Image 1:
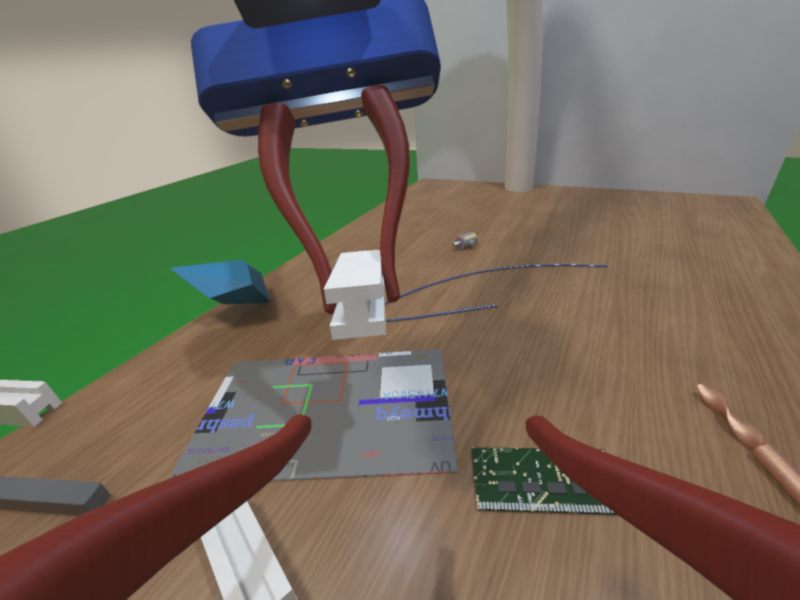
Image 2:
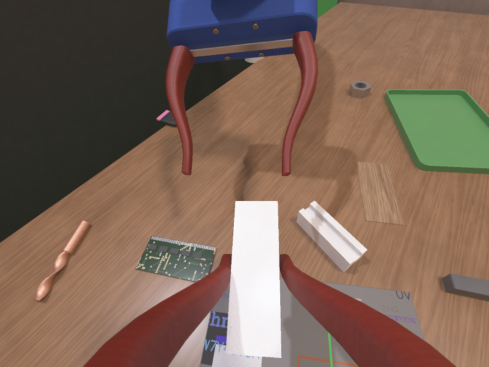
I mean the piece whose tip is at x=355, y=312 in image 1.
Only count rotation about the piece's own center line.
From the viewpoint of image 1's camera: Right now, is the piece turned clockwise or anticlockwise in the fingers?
clockwise
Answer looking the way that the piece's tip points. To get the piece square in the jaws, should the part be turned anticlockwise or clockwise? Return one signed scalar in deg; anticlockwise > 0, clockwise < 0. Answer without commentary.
-5.0
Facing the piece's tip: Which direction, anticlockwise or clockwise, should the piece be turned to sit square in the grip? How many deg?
5.0 degrees anticlockwise
